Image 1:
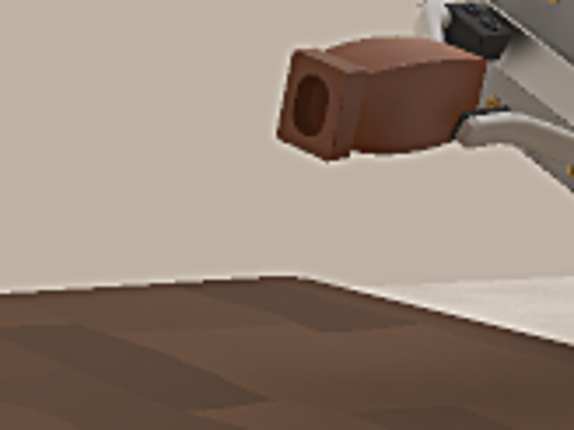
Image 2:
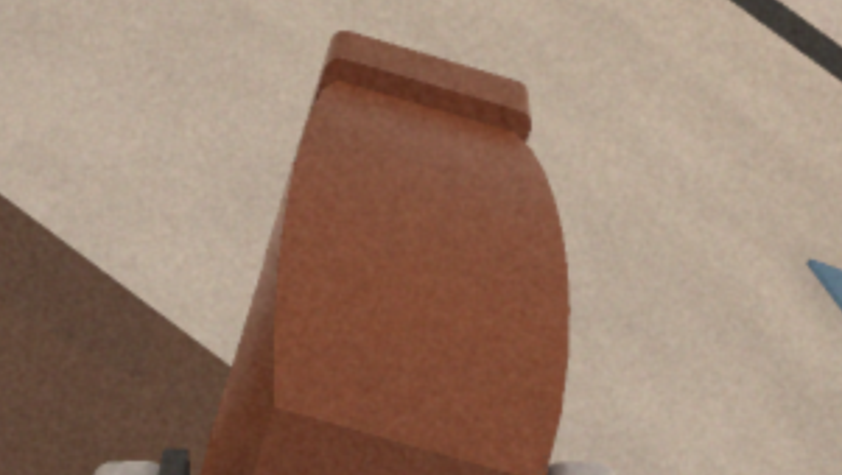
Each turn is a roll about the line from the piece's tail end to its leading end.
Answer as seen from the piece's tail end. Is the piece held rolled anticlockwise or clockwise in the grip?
Clockwise
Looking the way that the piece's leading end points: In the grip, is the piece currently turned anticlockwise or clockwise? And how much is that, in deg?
Clockwise, 17°
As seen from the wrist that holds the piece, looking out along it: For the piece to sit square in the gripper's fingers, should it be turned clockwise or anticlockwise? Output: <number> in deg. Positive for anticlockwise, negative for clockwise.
17
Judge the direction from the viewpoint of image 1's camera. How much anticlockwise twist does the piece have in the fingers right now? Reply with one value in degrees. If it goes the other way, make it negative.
17
